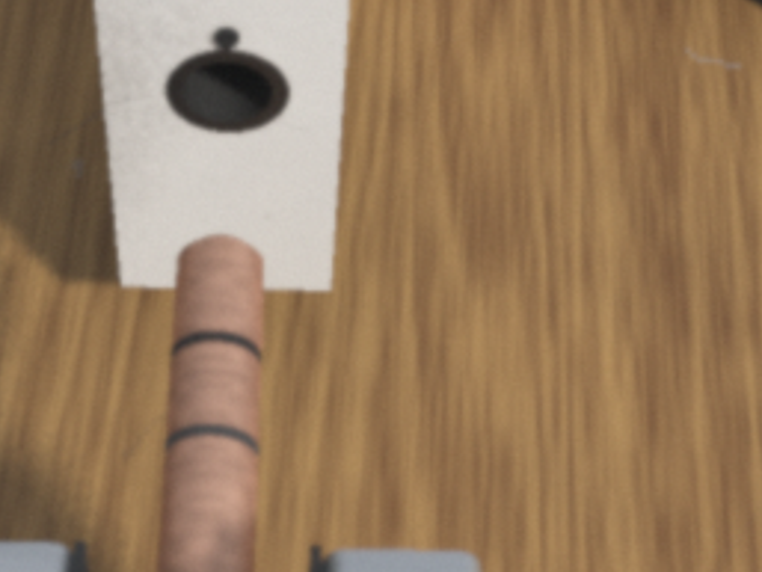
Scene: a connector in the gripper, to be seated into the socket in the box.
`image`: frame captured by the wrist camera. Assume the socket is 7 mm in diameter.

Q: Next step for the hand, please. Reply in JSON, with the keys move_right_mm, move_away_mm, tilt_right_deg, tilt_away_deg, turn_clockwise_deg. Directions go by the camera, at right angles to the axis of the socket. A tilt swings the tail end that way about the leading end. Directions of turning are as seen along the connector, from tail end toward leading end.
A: {"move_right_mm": 0.0, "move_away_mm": 0.2, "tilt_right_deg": 0, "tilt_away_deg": 0, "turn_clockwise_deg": 0}
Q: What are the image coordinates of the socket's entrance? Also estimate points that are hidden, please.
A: [227, 92]
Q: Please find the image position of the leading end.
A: [220, 252]
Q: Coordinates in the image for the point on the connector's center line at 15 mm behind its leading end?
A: [212, 429]
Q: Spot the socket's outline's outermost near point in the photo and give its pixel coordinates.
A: [228, 61]
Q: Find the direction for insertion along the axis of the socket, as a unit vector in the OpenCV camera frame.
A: [0.02, -0.83, 0.55]
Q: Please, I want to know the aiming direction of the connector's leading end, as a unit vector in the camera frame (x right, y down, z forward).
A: [0.03, -0.83, 0.56]
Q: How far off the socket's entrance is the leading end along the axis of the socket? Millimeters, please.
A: 15.6 mm
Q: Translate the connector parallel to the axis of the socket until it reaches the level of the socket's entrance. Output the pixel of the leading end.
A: [227, 90]
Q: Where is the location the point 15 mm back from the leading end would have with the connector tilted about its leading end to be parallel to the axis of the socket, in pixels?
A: [214, 429]
